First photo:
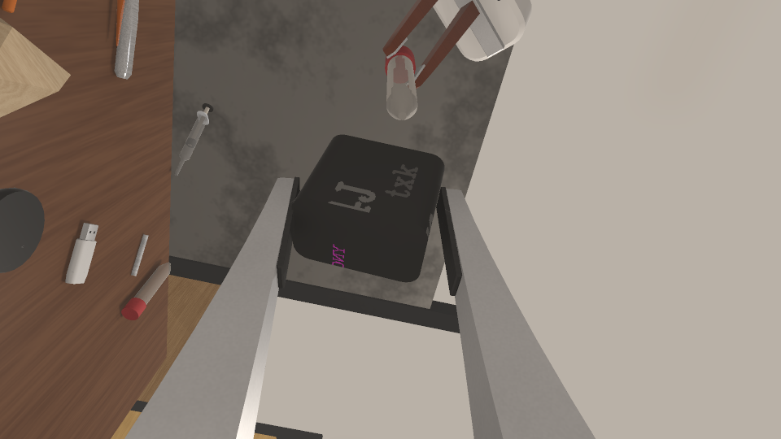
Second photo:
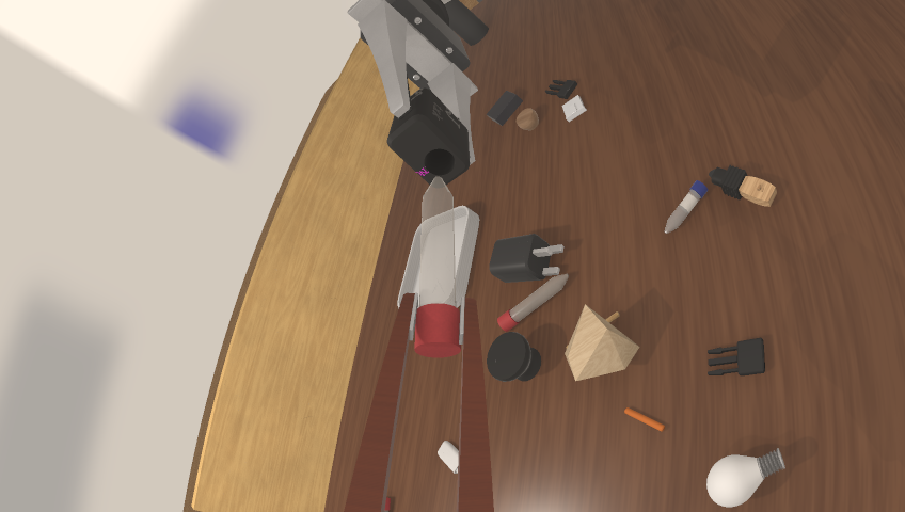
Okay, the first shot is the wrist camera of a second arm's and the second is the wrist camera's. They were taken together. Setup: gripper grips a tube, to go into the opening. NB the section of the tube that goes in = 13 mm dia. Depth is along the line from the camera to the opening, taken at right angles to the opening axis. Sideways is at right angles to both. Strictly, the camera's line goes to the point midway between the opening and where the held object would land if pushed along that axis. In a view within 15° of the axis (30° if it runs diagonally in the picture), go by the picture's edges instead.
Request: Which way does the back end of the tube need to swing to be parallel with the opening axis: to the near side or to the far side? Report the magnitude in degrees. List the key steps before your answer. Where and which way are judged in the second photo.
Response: Leading end at (438, 178)
50 mm back along its center line: (437, 279)
If it were straight, that would be at (433, 258)
The difference has a component of 23.6 px to the far side
At about 1.98 px/mm, that's 23.6 / 1.98 = 11.9 mm
Its back end leans asin(11.9 / 50) = 14° that way, so its leading end points to the near side
Answer: near side, 14°

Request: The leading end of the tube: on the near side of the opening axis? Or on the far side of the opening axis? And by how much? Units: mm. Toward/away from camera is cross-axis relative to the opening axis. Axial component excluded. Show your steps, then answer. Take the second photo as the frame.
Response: The second photo: leading end at (438, 178), opening at (439, 162)
The first photo: leading end at (402, 116), opening at (368, 163)
Let g be the gap along the axis, d the offset away from the second photo's camera, and s the offset to the right in the second photo
s ≈ -0.2 mm
In the second photo it looks 7.3 mm out along the axis: 0.51 g + 0.86 d = 7.3
In the first photo it looks 22.3 mm out along the axis: 0.6 g - 0.69 d + 0.39 s = 22.3
Solving: g = 28.0 mm, d = -8.1 mm
Answer: near side, 8.1 mm
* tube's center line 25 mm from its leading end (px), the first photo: (401, 94)
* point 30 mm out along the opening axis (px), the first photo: (387, 122)
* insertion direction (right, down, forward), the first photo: [-0.22, 0.64, -0.74]
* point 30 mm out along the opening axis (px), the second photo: (437, 197)
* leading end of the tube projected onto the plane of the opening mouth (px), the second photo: (440, 148)
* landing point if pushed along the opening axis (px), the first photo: (386, 153)
